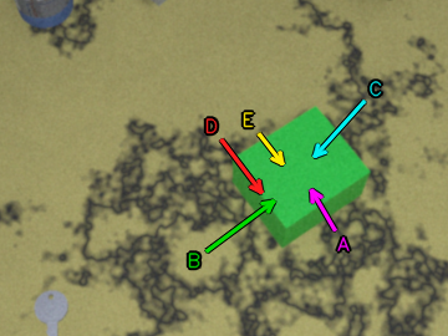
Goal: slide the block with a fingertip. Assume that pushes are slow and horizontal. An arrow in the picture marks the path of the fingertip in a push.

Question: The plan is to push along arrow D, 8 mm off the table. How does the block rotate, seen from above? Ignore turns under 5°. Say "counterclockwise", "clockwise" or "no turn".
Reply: counterclockwise
